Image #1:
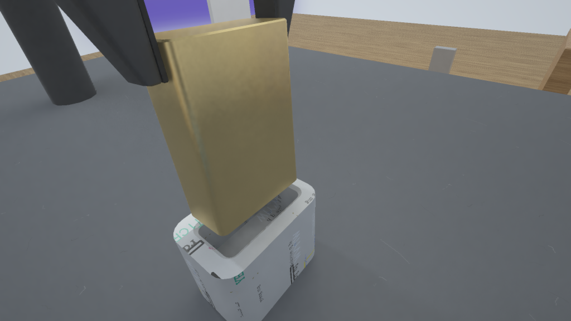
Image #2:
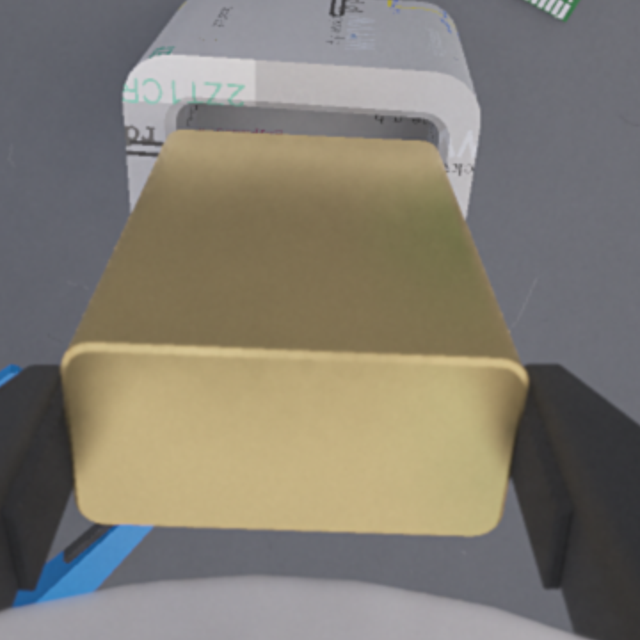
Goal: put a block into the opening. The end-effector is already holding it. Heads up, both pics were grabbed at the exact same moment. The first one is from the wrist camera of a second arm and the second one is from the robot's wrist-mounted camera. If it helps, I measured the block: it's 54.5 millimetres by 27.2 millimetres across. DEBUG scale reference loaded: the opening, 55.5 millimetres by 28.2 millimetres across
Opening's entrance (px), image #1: (250, 209)
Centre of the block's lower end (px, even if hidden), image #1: (247, 195)
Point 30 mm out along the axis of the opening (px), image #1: (242, 167)
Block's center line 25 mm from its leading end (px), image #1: (240, 155)
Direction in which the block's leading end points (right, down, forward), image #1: [0.07, 0.84, 0.53]
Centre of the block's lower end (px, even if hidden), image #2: (300, 198)
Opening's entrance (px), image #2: (304, 176)
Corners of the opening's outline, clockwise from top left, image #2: (173, 104), (442, 122), (426, 243), (178, 225)
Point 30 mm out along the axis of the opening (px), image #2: (293, 244)
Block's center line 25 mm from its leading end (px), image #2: (298, 251)
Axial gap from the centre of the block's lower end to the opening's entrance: 11 mm
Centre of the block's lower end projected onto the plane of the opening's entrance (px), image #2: (304, 176)
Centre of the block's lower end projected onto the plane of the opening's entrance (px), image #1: (250, 209)

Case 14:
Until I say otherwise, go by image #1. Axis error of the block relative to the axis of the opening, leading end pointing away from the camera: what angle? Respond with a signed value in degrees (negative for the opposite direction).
-5.3

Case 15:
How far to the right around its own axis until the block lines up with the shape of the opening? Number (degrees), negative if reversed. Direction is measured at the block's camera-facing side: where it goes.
0.0

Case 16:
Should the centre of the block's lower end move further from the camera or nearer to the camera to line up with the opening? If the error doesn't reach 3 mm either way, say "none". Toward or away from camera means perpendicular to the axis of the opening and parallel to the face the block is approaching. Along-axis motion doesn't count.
none

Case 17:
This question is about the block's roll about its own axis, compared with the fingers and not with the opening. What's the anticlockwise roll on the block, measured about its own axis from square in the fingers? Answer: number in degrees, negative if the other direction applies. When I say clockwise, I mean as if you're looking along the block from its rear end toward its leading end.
-3.1

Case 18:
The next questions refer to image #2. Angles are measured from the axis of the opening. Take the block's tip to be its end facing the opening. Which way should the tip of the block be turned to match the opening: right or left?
Right
